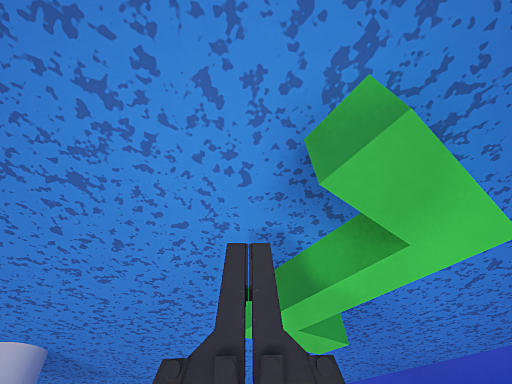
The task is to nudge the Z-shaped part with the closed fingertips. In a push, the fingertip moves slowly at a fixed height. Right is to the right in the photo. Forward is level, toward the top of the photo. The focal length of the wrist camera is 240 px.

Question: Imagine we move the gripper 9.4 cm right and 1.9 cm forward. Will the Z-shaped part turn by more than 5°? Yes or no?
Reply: Yes
